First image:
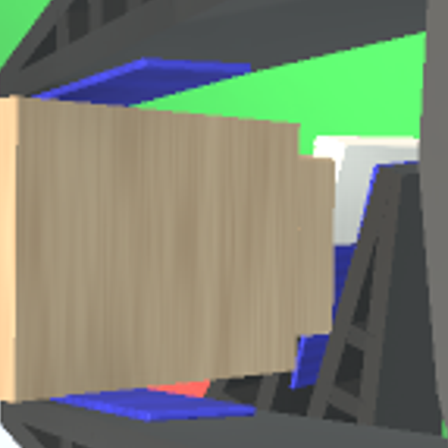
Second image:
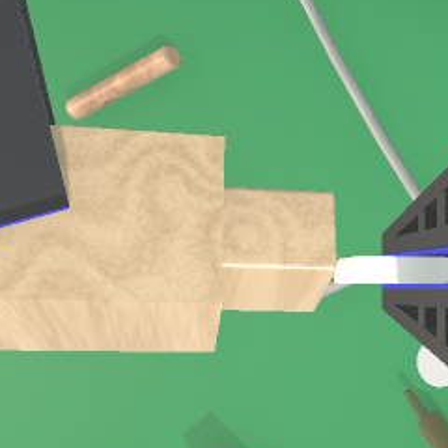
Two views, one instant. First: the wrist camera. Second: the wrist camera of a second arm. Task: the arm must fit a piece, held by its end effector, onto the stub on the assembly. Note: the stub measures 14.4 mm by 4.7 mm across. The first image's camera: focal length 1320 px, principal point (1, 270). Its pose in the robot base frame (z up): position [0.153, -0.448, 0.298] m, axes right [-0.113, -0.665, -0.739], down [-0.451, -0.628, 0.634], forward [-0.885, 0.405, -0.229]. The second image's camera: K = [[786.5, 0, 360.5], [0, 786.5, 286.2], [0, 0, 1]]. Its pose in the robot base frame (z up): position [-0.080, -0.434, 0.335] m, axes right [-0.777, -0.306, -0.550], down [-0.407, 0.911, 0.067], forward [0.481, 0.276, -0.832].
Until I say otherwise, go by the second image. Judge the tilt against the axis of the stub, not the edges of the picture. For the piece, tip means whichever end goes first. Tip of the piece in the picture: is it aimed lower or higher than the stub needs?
lower
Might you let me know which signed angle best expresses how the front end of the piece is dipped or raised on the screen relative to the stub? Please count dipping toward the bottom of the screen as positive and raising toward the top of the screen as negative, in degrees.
+2°
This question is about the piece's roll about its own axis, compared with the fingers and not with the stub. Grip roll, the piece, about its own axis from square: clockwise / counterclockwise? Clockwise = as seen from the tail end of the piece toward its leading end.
clockwise
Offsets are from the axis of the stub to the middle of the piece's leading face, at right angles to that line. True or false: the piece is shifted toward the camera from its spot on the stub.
True
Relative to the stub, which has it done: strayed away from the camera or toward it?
toward
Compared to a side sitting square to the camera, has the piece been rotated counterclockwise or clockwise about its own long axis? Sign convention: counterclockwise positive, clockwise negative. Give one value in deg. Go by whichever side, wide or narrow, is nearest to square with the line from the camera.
21
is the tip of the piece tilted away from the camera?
no
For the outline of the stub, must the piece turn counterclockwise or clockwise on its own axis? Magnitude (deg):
clockwise, 18 degrees
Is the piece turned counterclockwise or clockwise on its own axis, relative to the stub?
counterclockwise
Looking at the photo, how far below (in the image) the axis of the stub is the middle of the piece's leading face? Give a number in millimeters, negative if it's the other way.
-2.6
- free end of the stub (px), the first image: (313, 190)
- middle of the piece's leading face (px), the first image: (292, 244)
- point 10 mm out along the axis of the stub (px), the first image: (266, 191)
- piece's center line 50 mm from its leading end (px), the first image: (21, 246)
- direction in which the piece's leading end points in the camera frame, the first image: [0.75, -0.02, 0.67]
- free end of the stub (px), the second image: (341, 270)
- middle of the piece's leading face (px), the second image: (323, 255)
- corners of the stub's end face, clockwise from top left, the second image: (333, 260), (351, 257), (351, 282), (333, 282)
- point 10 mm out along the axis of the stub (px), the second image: (287, 270)
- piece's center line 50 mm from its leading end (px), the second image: (11, 244)
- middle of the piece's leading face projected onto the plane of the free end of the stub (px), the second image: (350, 256)
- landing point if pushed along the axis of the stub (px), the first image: (314, 243)
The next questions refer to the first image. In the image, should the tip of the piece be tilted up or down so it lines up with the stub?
up
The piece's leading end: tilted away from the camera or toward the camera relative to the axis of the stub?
away
